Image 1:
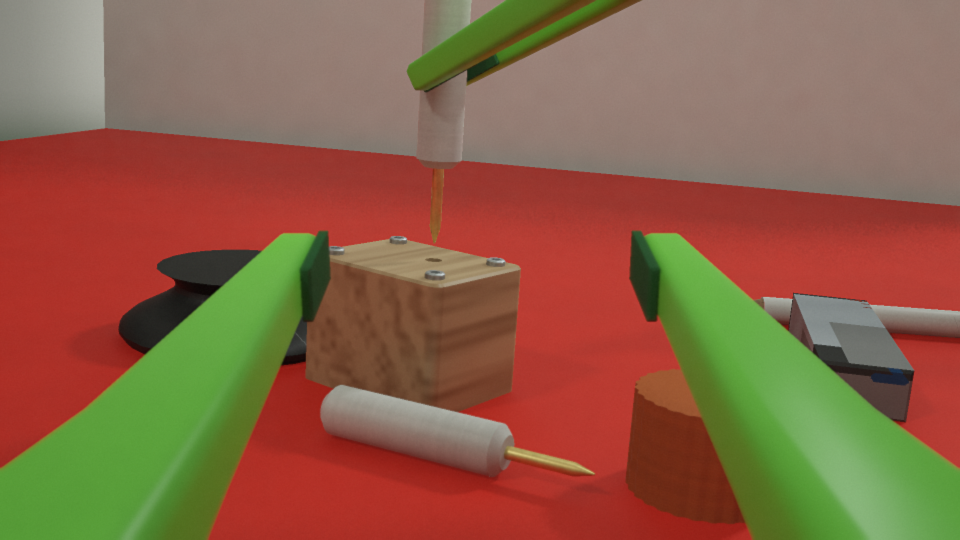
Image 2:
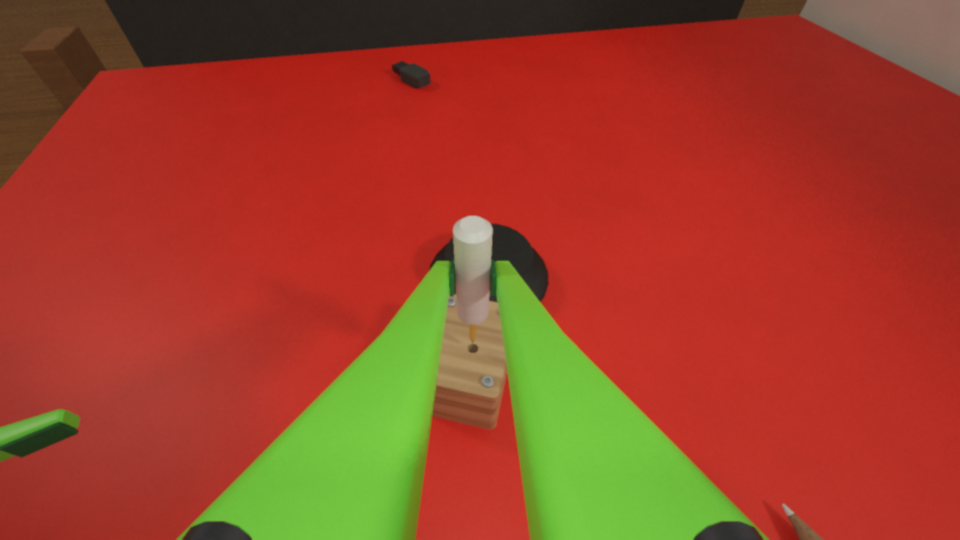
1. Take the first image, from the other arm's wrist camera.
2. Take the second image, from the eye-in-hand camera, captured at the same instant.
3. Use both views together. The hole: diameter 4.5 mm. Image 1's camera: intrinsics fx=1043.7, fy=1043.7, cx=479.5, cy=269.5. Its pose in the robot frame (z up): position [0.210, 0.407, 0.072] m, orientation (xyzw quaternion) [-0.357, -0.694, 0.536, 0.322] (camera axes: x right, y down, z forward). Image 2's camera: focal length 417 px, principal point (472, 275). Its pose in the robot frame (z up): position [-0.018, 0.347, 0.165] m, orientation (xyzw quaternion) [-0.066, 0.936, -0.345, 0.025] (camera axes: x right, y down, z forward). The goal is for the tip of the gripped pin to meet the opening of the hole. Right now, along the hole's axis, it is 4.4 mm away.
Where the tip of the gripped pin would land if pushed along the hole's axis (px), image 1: (433, 260)
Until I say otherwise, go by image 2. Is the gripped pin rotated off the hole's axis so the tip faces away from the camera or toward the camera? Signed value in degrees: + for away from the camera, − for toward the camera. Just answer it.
0
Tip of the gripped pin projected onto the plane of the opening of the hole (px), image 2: (472, 348)
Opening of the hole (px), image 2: (473, 348)
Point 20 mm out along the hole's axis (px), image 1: (437, 182)
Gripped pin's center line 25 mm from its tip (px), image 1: (439, 145)
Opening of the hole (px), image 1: (433, 260)
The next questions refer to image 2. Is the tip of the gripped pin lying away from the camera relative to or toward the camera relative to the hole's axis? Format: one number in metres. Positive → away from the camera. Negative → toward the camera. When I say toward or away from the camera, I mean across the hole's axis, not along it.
0.0000
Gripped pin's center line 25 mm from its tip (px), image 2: (472, 305)
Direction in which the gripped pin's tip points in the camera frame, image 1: [-0.06, 0.97, 0.22]
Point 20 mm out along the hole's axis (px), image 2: (473, 320)
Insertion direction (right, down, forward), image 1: [-0.06, 0.97, 0.22]
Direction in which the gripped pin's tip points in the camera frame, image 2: [0.00, 0.65, 0.76]
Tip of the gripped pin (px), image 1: (434, 243)
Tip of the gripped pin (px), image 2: (472, 342)
